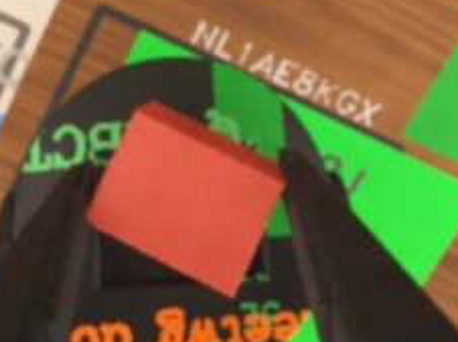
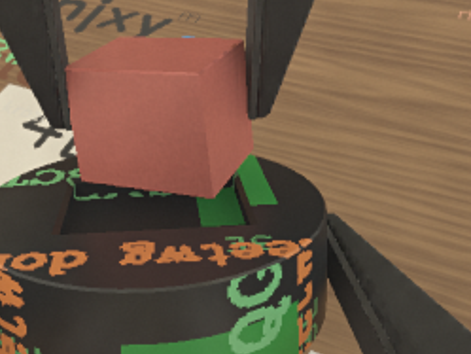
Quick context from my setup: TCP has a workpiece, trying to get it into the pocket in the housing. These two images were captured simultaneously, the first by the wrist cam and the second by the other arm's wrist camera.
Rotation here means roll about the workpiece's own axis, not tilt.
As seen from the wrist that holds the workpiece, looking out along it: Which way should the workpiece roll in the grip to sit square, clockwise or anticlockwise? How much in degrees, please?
29° anticlockwise
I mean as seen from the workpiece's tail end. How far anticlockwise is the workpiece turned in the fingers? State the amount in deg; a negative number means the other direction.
-29
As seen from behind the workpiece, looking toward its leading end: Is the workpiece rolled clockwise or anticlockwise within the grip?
Clockwise
